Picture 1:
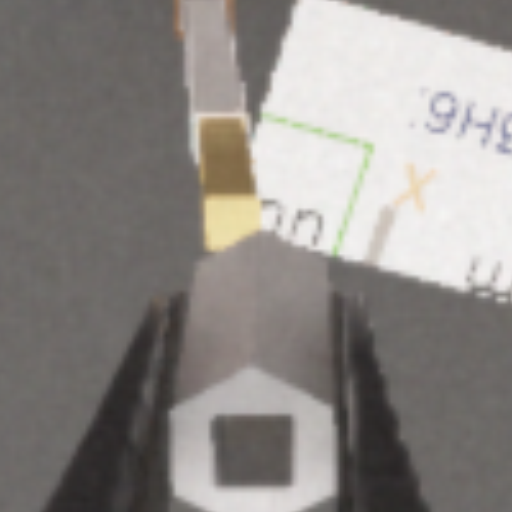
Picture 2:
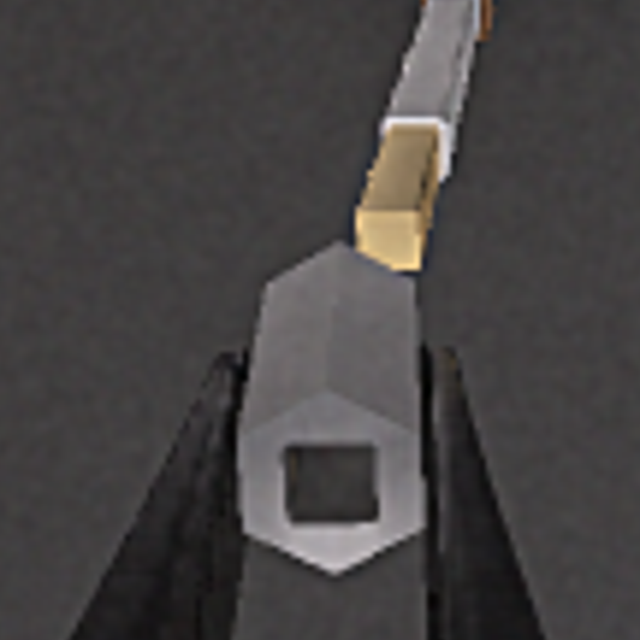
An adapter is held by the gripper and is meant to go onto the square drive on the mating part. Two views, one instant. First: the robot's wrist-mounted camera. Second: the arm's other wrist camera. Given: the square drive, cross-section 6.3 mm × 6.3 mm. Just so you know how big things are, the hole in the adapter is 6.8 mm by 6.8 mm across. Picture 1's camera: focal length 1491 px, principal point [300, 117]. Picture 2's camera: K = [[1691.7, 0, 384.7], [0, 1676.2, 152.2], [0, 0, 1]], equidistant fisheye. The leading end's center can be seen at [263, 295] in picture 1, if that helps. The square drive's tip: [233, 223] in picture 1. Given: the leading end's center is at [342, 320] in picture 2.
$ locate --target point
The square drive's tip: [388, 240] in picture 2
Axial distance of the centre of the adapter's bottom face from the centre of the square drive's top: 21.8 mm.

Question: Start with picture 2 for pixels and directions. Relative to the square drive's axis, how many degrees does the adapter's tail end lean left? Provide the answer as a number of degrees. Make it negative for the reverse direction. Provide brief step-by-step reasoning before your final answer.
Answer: Leading end at [342, 320]
30 mm back along its center line: [331, 471]
If it were straight, that would be at [293, 471]
The difference has a component of 36.5 px right
At about 13.6 px/mm, that's 36.5 / 13.6 = 2.7 mm
Its tail end leans asin(2.7 / 30) = 5° that way, so its leading end points left
So: -5

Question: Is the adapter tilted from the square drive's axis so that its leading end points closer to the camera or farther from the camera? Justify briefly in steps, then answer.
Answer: If it were straight, the adapter would be seen about 23° from end-on
It's seen about 22° from end-on
Its tail end leans 23 - 22 = 1° closer to the camera, so its leading end points farther from the camera
So: Farther

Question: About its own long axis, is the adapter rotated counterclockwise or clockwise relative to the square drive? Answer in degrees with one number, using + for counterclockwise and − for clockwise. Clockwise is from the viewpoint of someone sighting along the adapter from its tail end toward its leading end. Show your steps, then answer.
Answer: Across its leading end, its midline runs from [268, 321] to [416, 318]
Matched to the square drive, that would run from [268, 321] to [416, 318]
So it's rolled about 0°
So: 0
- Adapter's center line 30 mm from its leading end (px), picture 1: [253, 439]
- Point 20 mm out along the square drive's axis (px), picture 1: [242, 290]
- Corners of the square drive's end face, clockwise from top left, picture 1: [205, 198], [260, 196], [261, 247], [206, 249]
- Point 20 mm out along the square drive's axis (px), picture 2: [367, 313]
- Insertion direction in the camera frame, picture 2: [0.10, -0.28, 0.95]
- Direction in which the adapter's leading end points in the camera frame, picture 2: [0.00, -0.28, 0.96]
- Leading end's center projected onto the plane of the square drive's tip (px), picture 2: [368, 240]
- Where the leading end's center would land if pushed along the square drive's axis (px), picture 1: [250, 222]

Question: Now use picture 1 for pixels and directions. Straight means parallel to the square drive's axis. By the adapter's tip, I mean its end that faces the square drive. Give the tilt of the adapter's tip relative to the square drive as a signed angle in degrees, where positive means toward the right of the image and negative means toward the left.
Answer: +5°

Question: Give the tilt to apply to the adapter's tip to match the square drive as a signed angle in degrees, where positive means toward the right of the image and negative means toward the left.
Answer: -5°
